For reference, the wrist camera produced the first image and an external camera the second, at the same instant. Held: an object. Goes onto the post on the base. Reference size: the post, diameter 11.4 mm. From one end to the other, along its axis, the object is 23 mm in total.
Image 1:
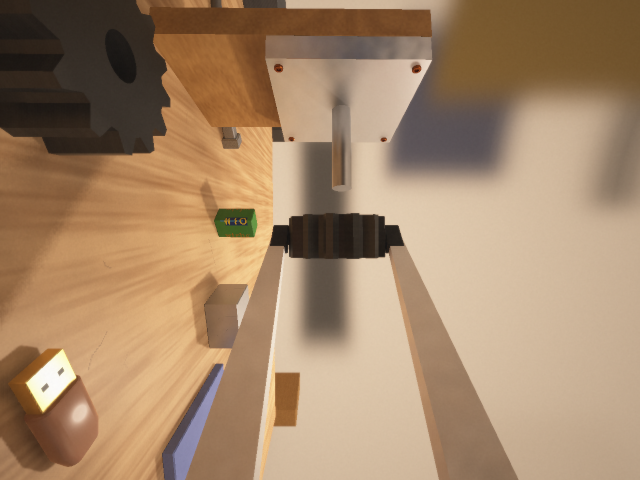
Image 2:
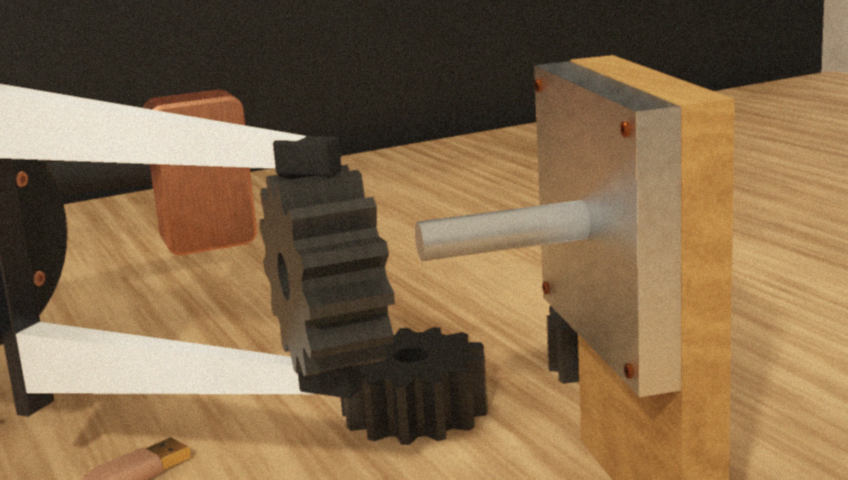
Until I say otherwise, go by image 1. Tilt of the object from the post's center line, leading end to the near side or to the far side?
near side

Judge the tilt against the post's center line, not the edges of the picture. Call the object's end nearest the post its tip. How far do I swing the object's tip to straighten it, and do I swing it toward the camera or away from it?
7.2°, away from the camera
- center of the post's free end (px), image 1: [342, 188]
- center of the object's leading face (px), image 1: [336, 218]
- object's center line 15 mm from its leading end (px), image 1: [336, 243]
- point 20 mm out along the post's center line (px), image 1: [342, 222]
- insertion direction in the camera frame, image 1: [0.00, -0.99, 0.14]
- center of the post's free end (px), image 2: [419, 241]
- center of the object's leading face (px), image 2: [362, 262]
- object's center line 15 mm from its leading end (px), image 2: [310, 271]
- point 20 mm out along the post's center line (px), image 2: [349, 250]
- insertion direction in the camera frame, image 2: [0.97, -0.13, 0.19]
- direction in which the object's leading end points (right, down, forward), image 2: [0.94, -0.16, 0.31]
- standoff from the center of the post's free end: 17.0 mm
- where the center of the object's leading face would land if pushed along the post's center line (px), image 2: [422, 254]
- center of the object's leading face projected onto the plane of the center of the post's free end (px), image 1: [336, 189]
